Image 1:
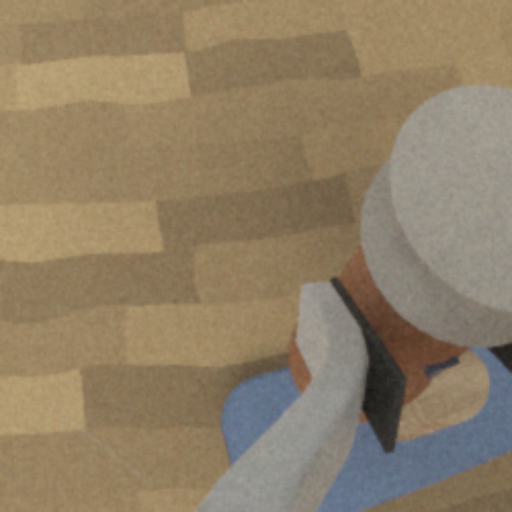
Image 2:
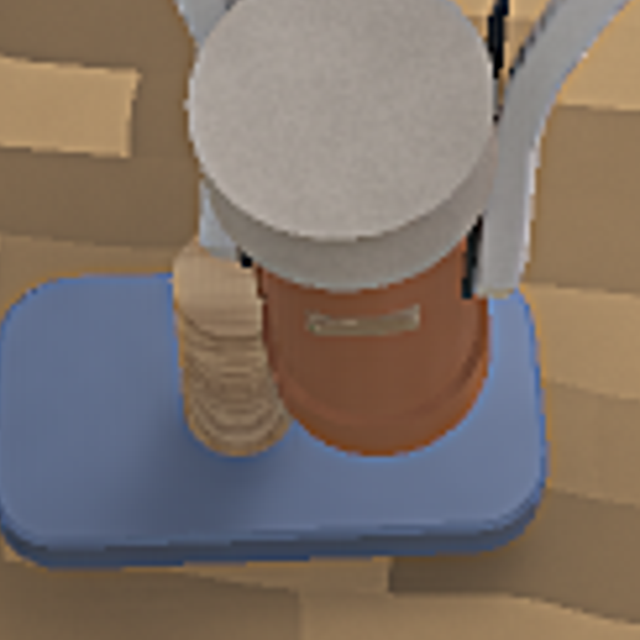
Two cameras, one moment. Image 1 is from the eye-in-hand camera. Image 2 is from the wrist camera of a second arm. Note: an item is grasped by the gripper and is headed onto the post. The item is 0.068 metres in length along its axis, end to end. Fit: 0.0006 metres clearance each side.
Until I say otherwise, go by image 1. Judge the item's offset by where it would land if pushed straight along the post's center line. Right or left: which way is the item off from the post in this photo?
It's off to the left.
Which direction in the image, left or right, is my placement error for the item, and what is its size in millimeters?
Left, 20.3 mm
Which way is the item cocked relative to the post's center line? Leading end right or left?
left
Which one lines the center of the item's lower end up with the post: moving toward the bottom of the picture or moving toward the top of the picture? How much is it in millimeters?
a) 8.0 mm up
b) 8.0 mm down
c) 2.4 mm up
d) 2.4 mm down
b
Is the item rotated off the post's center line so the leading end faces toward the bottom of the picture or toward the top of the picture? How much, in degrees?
down, 4.2 degrees
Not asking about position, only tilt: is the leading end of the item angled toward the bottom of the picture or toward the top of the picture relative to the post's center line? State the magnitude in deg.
down, 4.2 degrees
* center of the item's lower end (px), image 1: [357, 355]
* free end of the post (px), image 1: [453, 384]
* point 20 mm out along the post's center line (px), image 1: [489, 364]
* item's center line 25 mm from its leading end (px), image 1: [398, 313]
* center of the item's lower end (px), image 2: [379, 349]
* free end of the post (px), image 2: [234, 278]
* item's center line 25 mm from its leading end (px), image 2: [367, 268]
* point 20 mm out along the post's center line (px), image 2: [230, 204]
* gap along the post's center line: 3.5 mm
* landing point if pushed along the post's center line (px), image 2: [379, 361]
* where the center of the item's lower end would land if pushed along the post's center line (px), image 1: [353, 358]
